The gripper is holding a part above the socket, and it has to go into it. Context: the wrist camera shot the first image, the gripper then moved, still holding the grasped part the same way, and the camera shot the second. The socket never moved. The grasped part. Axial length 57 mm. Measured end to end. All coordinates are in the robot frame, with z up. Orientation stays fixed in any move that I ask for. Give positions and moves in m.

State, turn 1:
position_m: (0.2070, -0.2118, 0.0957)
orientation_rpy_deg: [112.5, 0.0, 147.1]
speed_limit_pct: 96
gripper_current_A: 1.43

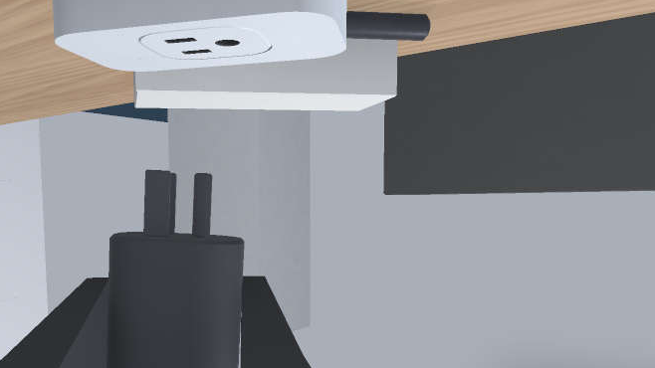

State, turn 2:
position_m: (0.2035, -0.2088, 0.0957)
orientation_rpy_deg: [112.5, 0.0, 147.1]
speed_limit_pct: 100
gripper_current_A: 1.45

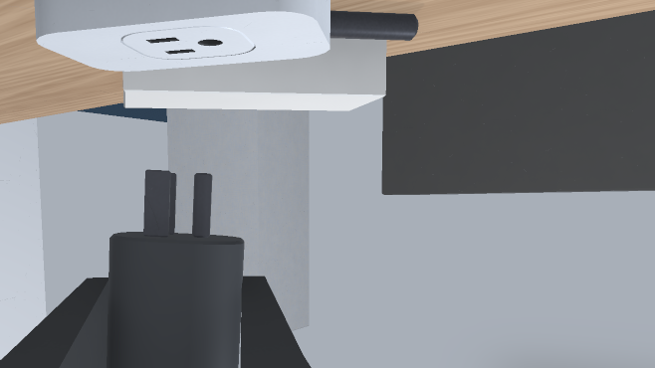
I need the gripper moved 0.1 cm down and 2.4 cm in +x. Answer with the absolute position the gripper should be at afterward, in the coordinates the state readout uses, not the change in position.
(0.2275, -0.2088, 0.0947)
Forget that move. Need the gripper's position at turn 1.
(0.2070, -0.2118, 0.0957)
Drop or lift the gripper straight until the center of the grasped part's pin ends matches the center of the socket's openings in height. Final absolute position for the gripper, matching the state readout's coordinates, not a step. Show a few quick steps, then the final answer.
Now at (0.2035, -0.2088, 0.0957)
Move by (0.0000, 0.0000, -0.0346)
x: 0.2035 + 0.0000 = 0.2035
y: -0.2088 + 0.0000 = -0.2088
z: 0.0957 - 0.0346 = 0.0611
So: (0.2035, -0.2088, 0.0611)
